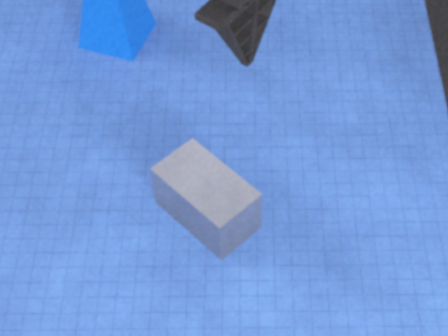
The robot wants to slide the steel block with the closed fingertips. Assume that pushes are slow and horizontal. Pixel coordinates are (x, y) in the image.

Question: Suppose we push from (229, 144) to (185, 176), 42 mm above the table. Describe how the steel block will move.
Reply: It slides, and turns counterclockwise by about 35° (seen from above).
